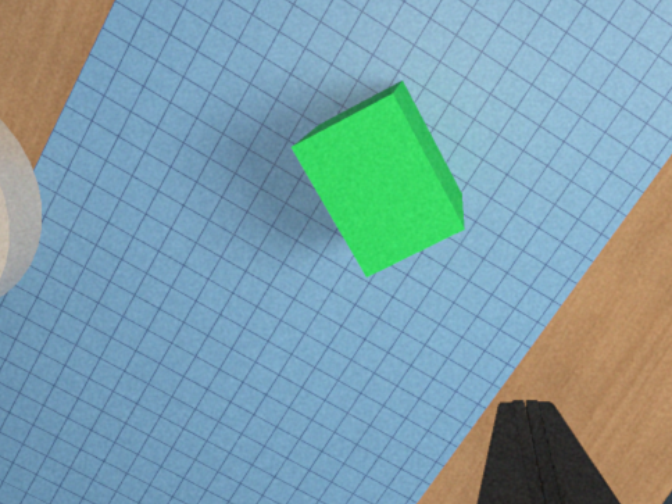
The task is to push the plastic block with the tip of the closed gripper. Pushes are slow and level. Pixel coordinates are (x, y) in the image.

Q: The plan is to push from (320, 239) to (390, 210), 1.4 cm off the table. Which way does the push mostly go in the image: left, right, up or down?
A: right

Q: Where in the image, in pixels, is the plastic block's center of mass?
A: (385, 172)

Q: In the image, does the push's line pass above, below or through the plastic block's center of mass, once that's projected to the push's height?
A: Below it

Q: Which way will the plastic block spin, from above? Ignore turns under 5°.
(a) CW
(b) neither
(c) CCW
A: c
